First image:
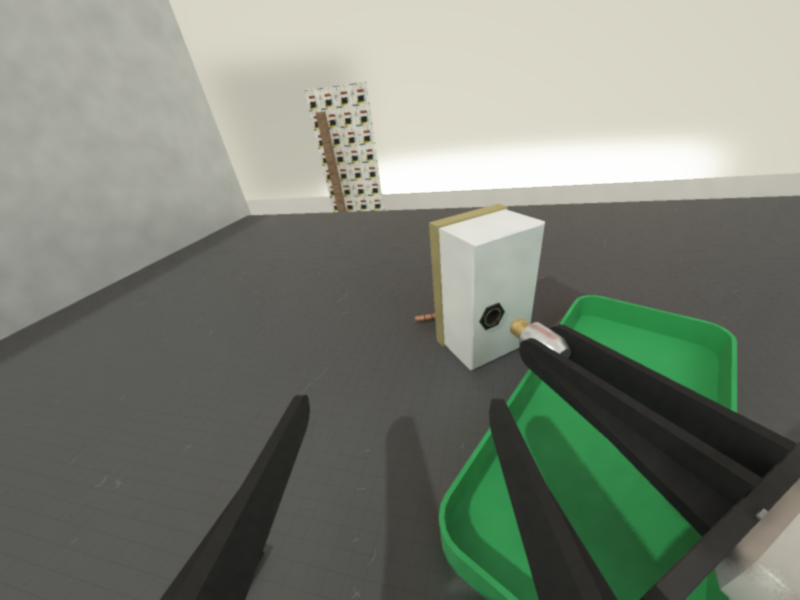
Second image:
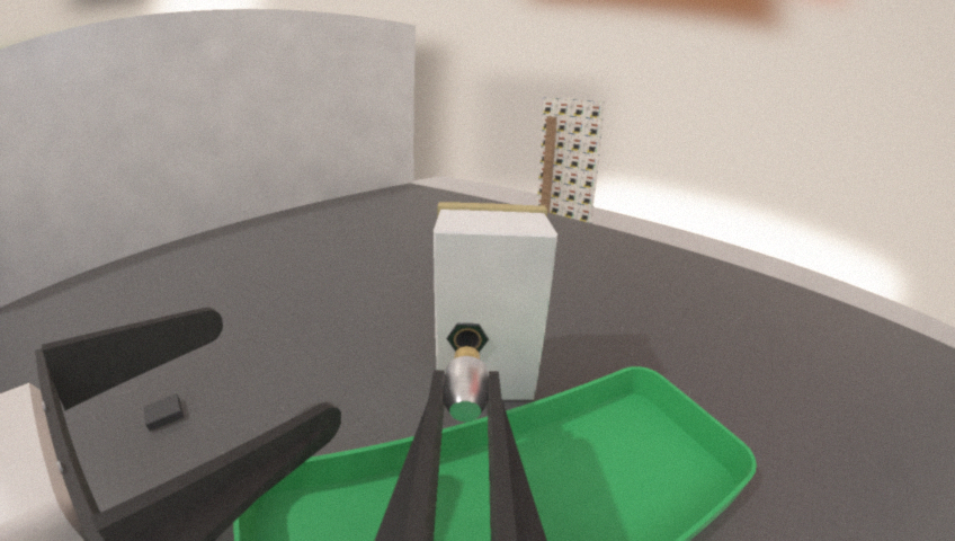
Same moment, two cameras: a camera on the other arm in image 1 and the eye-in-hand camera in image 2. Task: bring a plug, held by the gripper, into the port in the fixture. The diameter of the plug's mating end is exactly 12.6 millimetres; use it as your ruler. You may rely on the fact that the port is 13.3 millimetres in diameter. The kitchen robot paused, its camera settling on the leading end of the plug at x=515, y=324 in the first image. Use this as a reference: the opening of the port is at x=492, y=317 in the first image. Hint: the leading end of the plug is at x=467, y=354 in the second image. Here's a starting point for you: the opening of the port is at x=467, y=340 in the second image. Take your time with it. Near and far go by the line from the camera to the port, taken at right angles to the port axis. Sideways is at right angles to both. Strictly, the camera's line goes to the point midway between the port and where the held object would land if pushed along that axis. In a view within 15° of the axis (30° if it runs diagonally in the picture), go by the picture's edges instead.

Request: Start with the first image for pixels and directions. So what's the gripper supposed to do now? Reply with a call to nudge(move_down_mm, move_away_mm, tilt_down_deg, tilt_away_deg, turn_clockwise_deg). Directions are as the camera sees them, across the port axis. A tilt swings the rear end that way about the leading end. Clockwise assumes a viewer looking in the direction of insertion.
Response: nudge(4.7, 4.8, 0, 0, 0)
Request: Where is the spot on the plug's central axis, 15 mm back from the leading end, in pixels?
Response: x=531, y=336
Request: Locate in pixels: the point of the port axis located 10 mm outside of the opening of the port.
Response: x=502, y=323
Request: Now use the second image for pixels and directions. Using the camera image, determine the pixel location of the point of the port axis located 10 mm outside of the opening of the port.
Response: x=467, y=350
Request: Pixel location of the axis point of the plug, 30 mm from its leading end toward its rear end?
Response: x=465, y=396
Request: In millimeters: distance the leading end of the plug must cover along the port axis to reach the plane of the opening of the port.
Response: 22.5 mm
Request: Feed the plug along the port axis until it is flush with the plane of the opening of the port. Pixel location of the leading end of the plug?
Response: x=468, y=329
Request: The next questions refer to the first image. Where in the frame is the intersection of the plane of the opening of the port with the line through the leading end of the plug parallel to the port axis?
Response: x=493, y=309
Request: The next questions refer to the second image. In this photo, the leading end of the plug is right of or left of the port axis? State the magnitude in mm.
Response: 0.0 mm
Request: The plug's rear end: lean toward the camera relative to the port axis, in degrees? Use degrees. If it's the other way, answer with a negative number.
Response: 0.0
